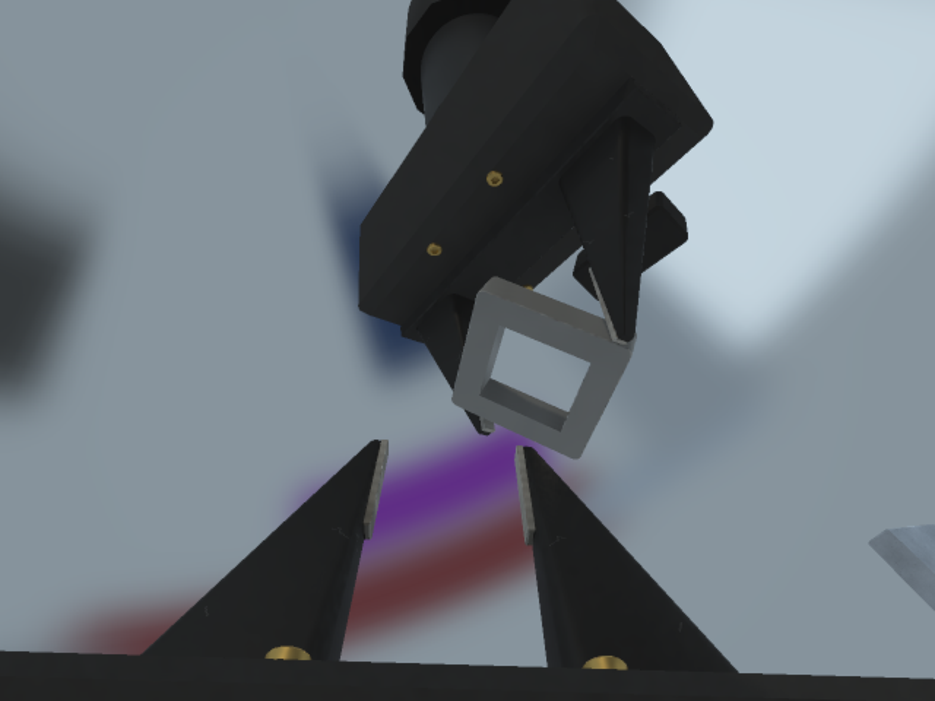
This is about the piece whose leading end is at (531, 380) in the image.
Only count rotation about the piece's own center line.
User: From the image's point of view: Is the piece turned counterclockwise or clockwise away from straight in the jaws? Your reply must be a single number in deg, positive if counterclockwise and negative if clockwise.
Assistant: +27
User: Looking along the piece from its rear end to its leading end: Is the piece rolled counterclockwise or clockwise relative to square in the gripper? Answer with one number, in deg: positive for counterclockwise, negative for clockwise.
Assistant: -27
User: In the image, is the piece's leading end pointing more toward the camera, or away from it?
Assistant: Toward
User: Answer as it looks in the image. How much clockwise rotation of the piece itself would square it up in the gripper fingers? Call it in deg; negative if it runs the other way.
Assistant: +27
